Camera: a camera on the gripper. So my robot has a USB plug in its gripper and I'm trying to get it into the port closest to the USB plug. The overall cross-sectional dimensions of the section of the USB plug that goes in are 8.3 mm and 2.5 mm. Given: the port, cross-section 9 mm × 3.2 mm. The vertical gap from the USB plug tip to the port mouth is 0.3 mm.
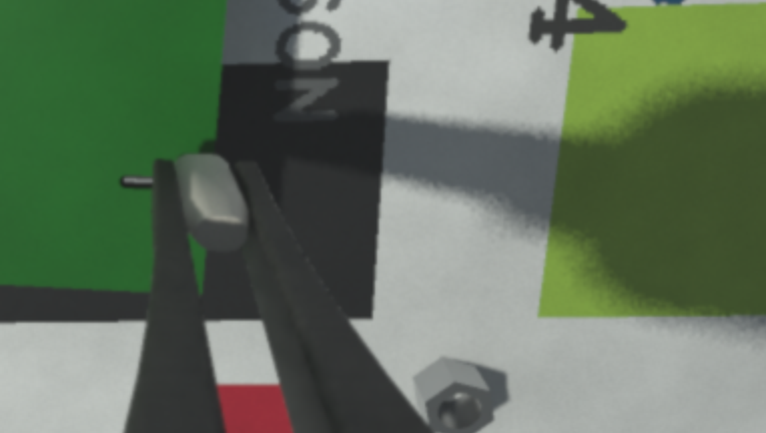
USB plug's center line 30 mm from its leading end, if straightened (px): [215, 244]
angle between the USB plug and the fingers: 6°
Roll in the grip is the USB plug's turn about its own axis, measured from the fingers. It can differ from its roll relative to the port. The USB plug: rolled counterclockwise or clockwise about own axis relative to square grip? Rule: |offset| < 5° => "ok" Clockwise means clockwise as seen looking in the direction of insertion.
ok
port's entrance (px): [140, 182]
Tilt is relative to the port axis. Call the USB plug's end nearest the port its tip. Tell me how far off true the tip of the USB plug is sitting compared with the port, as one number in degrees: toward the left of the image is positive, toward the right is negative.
2°
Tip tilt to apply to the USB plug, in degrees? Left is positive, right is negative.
-2°
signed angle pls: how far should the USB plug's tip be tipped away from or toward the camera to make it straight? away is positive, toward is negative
-6°
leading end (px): [195, 159]
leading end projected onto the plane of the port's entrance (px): [195, 158]
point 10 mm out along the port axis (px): [142, 208]
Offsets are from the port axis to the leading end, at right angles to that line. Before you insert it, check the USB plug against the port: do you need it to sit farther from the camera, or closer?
Farther
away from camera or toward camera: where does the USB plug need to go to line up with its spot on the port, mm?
away from camera, 3.7 mm
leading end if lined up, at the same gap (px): [140, 183]
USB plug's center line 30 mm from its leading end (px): [218, 227]
